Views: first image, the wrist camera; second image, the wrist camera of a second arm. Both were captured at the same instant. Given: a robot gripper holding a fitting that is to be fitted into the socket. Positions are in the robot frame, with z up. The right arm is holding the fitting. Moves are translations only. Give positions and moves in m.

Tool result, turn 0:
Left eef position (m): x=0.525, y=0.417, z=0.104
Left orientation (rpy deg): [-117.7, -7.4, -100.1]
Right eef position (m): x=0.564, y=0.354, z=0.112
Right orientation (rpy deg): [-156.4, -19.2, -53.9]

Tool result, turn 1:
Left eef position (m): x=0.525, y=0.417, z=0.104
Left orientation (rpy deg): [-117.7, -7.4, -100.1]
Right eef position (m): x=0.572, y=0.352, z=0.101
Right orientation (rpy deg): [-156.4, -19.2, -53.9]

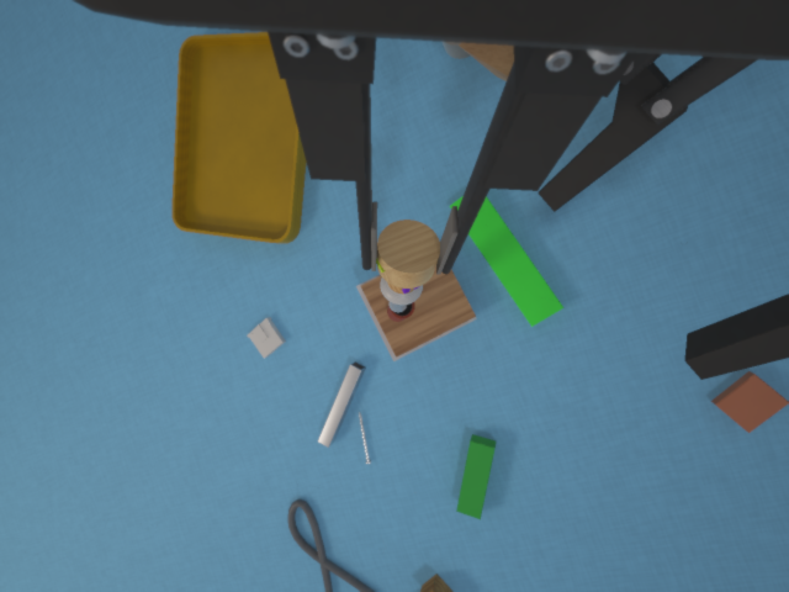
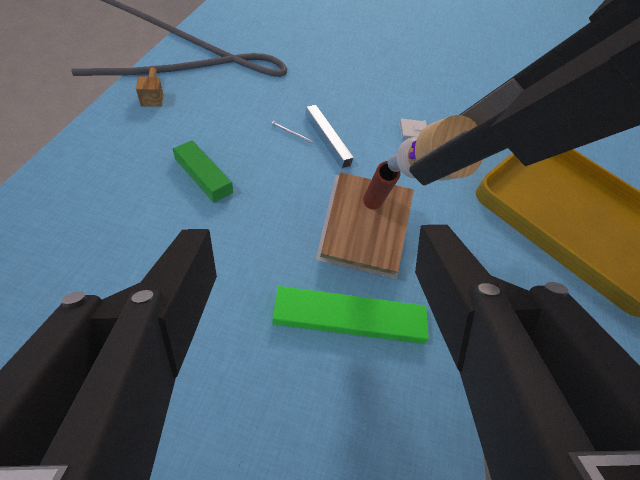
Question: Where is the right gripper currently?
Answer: x=0.572, y=0.352, z=0.101

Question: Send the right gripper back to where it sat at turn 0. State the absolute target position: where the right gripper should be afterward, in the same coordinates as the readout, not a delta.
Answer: x=0.564, y=0.354, z=0.112
